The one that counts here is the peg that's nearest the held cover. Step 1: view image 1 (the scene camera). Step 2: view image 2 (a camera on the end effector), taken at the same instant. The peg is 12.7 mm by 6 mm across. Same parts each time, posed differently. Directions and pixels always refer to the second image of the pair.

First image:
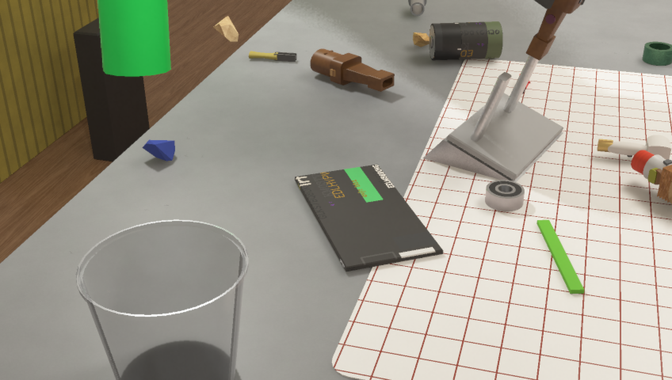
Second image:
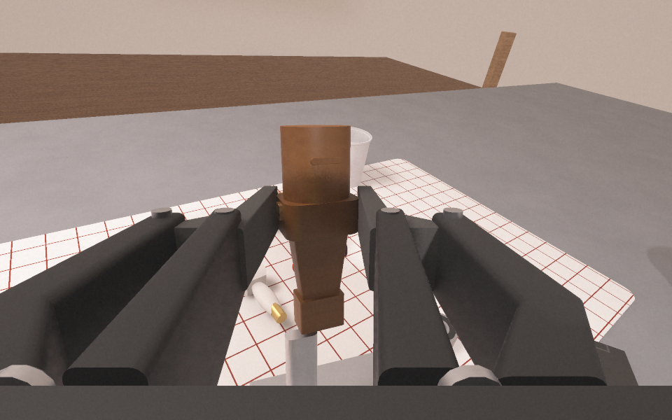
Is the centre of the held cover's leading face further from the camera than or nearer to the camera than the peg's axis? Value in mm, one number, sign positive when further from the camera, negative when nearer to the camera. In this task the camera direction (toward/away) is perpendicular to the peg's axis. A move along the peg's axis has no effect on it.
4
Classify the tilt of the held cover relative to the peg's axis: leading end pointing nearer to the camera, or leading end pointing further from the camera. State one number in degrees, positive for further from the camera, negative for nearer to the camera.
0
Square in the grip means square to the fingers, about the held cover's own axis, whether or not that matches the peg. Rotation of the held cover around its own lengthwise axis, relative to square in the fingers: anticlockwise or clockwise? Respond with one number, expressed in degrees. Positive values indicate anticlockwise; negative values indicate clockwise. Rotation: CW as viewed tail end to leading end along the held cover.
22
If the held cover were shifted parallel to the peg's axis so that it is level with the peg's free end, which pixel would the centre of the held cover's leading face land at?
[318, 326]
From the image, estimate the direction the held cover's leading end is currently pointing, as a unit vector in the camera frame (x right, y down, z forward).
[0.00, 0.96, 0.27]
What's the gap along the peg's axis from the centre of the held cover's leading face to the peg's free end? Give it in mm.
2 mm

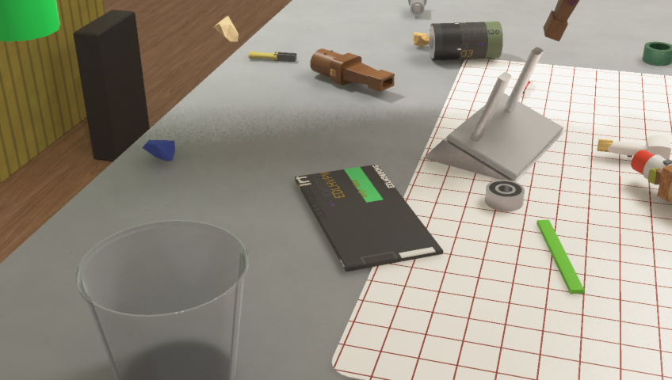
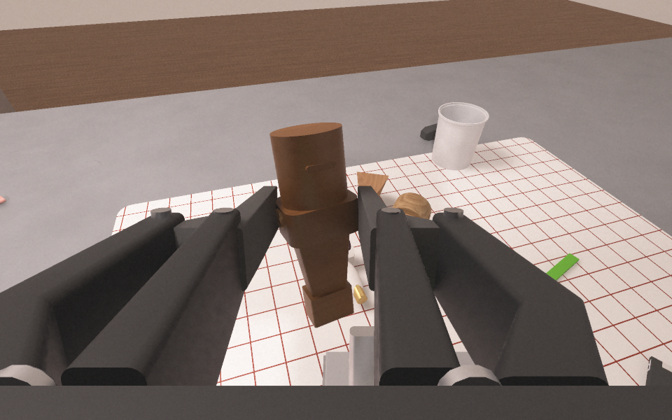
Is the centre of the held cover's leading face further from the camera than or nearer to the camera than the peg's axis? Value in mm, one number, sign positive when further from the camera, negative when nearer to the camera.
0
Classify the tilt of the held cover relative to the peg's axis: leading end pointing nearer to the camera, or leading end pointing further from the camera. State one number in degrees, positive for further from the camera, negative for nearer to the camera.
1
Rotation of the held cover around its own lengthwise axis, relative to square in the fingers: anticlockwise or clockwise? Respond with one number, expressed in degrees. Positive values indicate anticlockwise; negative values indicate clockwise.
25
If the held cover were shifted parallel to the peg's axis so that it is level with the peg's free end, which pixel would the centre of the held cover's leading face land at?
[330, 329]
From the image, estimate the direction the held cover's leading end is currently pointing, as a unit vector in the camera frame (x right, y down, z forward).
[0.09, 0.91, 0.40]
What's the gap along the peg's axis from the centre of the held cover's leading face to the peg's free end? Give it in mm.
9 mm

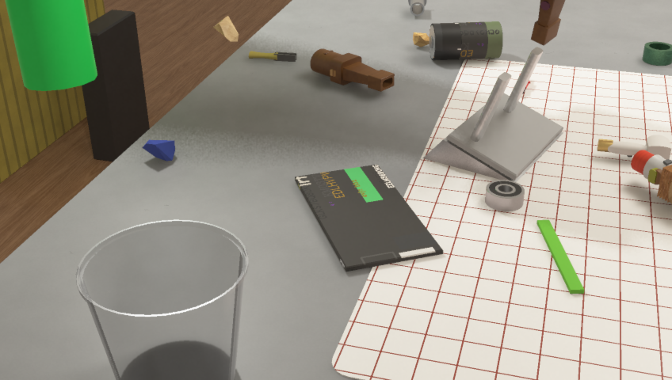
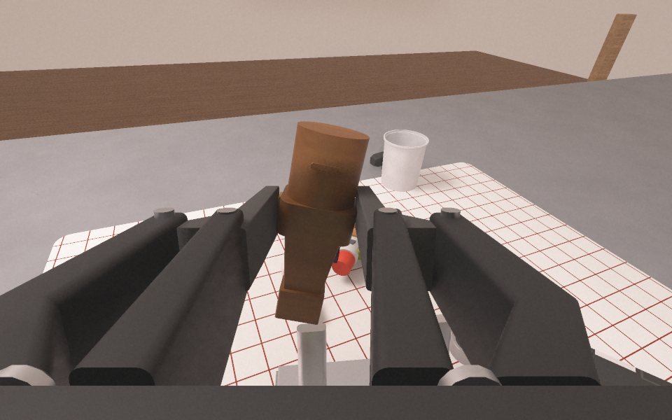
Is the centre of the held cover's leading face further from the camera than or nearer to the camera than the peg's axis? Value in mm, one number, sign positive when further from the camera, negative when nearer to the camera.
-1
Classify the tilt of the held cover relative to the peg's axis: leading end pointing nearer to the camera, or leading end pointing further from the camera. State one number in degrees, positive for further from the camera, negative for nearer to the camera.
8
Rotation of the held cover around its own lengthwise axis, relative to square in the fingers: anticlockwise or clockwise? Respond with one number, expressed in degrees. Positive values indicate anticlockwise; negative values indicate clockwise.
-1
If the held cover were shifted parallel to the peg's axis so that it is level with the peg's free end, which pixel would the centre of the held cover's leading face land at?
[298, 330]
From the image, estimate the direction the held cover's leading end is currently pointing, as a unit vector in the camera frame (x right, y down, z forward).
[-0.20, 0.90, 0.38]
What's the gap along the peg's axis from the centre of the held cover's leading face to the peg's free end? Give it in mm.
8 mm

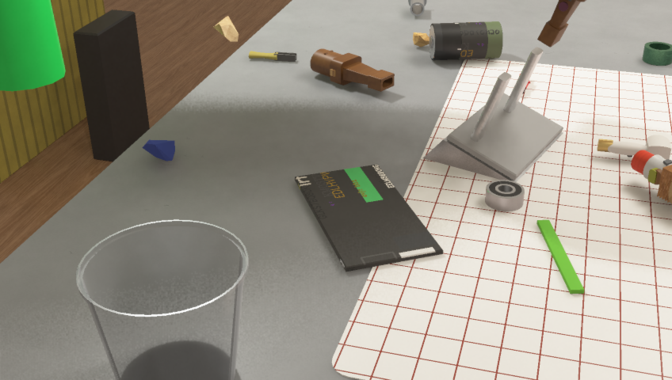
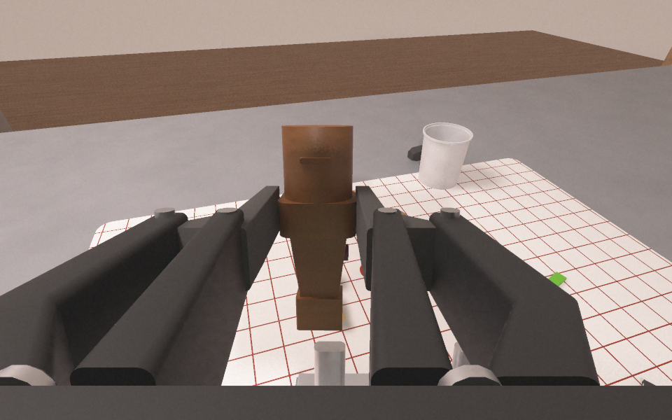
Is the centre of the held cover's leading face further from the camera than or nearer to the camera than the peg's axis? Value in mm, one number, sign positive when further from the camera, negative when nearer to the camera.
3
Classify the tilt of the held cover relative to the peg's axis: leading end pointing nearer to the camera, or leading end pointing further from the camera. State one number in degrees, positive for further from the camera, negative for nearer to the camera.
-2
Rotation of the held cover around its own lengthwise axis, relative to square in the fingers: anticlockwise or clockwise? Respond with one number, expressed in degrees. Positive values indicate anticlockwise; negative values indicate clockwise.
-1
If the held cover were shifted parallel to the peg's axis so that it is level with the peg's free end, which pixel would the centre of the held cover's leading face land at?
[320, 341]
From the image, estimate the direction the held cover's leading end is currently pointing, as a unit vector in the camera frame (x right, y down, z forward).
[0.00, 0.96, 0.27]
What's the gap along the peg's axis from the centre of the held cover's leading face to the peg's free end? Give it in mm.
9 mm
